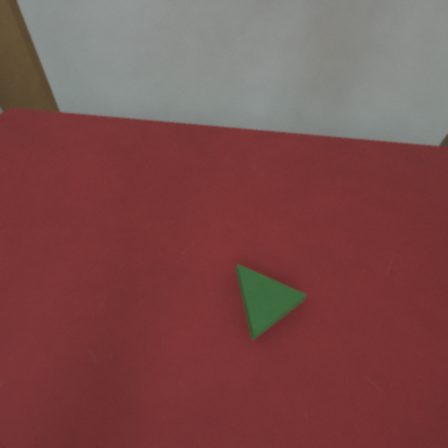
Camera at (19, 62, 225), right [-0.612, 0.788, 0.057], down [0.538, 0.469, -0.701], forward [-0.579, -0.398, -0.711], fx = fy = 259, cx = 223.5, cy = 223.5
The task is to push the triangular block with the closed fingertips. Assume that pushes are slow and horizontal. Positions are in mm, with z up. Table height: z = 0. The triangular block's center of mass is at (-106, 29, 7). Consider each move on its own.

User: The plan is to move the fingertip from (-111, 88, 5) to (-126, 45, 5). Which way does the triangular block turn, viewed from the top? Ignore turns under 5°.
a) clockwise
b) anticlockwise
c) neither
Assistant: b

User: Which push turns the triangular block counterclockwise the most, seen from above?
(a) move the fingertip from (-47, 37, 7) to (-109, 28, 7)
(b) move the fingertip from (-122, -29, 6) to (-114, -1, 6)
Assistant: (a)

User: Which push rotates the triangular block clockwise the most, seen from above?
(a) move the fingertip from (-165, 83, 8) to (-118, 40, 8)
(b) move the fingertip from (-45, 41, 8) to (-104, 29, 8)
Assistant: (a)
